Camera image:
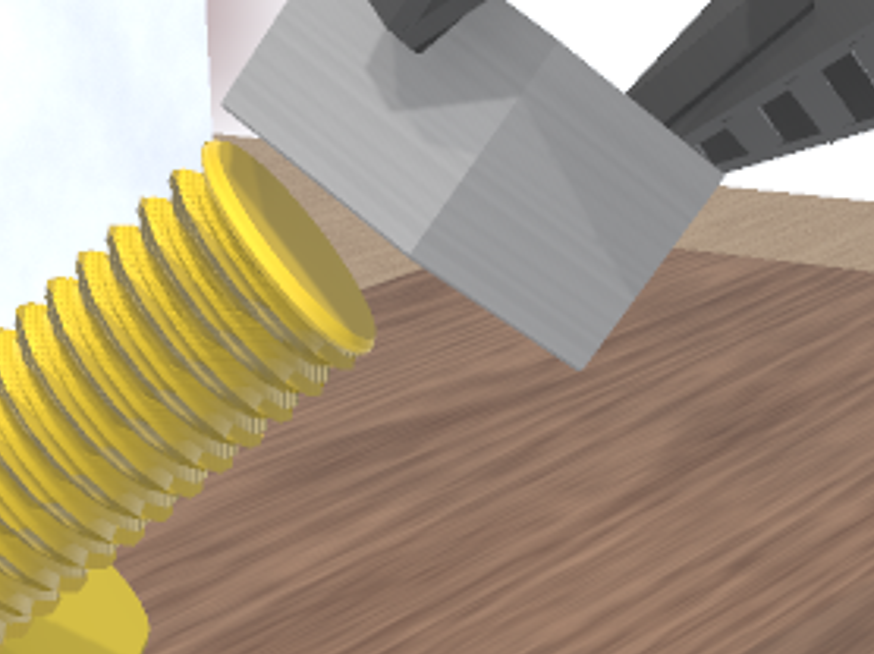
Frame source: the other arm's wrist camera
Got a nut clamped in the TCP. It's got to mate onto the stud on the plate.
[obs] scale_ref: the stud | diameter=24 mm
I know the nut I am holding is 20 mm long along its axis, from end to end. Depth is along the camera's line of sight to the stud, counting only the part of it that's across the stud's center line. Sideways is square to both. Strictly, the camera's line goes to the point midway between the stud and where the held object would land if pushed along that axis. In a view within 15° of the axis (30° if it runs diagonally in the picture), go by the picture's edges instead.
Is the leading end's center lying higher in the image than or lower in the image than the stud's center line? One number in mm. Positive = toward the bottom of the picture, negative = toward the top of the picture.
+5

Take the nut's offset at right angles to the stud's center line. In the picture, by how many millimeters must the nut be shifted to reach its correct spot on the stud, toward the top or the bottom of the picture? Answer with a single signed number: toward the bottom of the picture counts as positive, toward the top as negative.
-5 mm

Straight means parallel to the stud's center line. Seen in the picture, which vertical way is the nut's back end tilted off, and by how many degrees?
Up, 16°

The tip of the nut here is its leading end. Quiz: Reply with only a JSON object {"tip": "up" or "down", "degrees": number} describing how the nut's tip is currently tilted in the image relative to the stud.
{"tip": "down", "degrees": 16}
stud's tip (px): [298, 240]
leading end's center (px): [400, 228]
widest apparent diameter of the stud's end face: 247 px
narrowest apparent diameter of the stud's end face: 51 px
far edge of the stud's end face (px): [318, 226]
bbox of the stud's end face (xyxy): [218, 141, 375, 339]
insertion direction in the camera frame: [-0.76, 0.53, 0.36]
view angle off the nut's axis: 86°
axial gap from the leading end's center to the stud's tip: 7 mm
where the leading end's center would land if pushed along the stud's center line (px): [337, 280]
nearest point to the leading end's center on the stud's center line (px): [361, 187]
